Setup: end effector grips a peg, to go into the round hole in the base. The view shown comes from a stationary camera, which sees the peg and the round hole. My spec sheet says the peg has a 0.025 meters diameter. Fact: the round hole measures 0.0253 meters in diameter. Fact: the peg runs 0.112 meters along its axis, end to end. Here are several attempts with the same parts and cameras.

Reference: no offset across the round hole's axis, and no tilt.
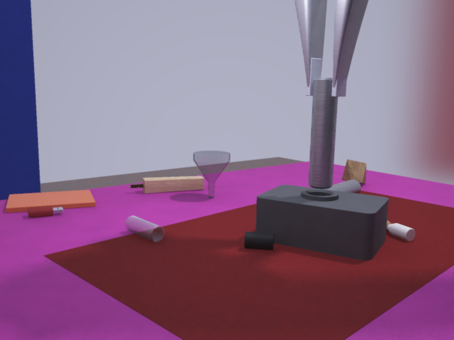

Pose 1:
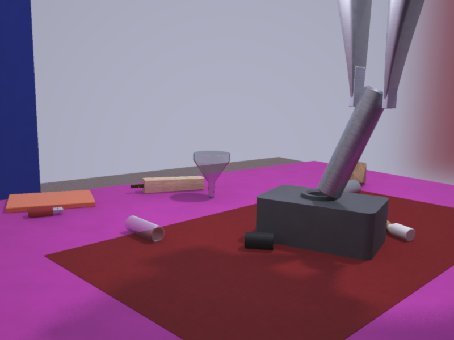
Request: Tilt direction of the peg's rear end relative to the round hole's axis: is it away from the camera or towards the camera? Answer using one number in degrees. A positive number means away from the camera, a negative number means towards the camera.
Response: -4
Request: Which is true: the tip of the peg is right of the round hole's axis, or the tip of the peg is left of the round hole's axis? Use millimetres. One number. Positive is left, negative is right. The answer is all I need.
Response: -8.1
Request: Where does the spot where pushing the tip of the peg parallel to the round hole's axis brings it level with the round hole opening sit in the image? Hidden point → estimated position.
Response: (327,197)

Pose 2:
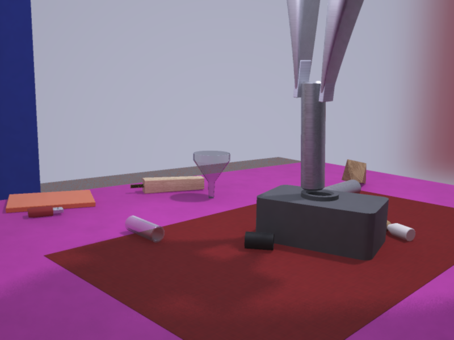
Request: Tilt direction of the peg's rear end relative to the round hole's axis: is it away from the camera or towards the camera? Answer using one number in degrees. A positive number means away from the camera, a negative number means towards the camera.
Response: -1
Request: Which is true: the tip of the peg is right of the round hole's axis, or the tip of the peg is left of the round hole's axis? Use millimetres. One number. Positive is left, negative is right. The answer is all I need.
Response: 7.7
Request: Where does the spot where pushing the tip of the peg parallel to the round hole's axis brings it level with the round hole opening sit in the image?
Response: (312,191)
